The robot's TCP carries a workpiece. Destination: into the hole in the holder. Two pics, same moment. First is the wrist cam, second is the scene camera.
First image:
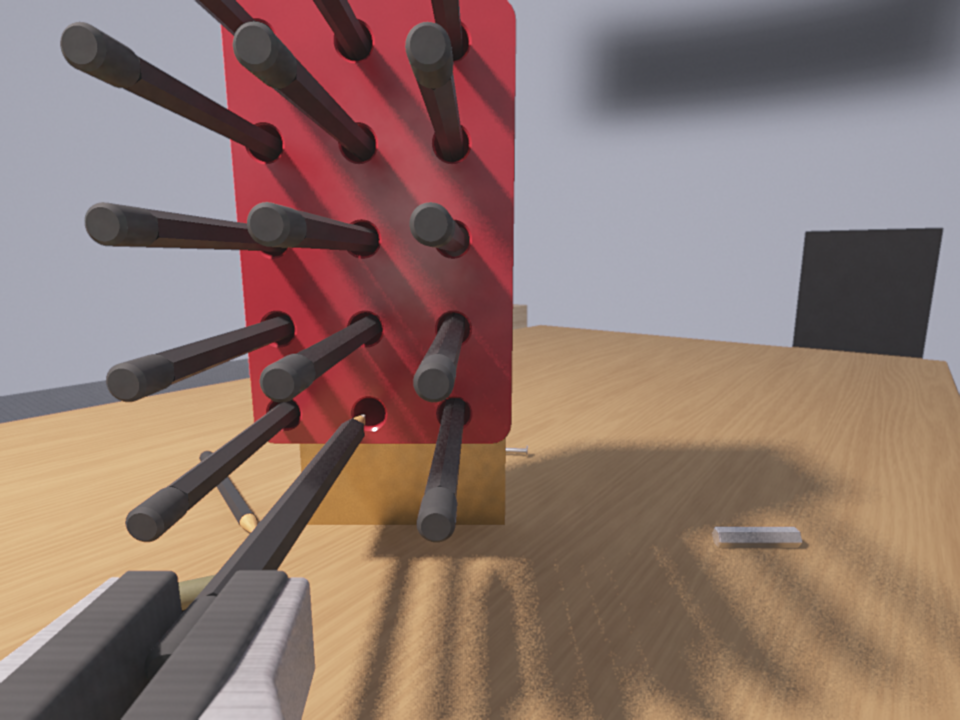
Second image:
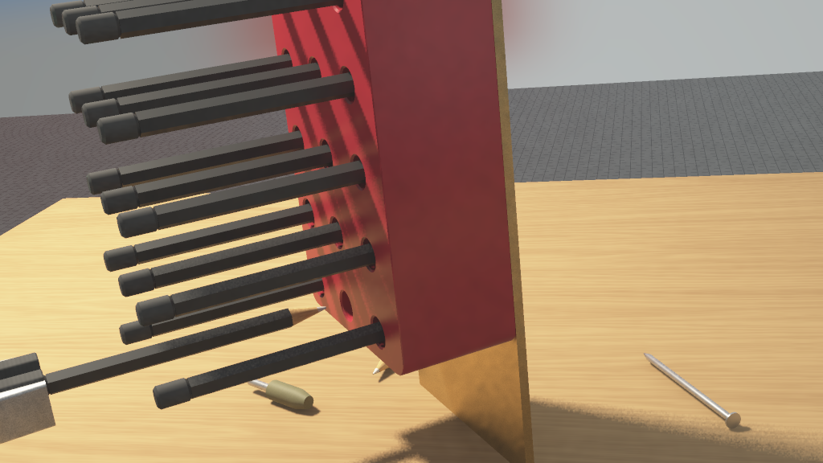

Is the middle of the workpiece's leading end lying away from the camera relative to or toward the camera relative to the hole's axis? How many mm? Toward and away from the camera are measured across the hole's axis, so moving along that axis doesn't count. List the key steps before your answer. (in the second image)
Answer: The second image: leading end at [326, 307], hole at [346, 305]
The first image: leading end at [363, 416], hole at [369, 413]
Let g be the gap along the axis, d the offset away from the second image's camera, and s the offset downward in the second image
s ≈ -1.6 mm
In the second image it looks 8.2 mm out along the axis: 0.95 g + 0.31 d = 8.2
In the first image it looks 1.9 mm out along the axis: 0.35 g + 0.81 d + 0.47 s = 1.9
Solving: g = 8.8 mm, d = -0.5 mm
Answer: toward, 0.5 mm
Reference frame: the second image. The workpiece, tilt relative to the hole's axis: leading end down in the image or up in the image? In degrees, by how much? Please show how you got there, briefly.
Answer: Leading end at [326, 307]
50 mm back along its center line: [208, 340]
If it were straight, that would be at [208, 340]
The difference has a component of 0.4 px up in the image
At about 2.54 px/mm, that's 0.4 / 2.54 = 0.2 mm
Its rear end leans asin(0.2 / 50) = 0° that way
Answer: 0°
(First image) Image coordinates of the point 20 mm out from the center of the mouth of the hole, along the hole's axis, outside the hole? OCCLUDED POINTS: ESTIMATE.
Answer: [357, 430]
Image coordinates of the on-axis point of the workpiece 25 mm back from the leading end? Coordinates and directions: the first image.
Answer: [346, 438]
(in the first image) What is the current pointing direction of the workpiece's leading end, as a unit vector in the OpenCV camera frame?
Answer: [0.00, -0.19, 0.98]
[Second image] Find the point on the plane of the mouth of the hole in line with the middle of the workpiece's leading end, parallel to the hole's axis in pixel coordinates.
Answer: [345, 302]
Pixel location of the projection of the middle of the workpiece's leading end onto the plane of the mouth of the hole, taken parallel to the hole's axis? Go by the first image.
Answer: [368, 409]
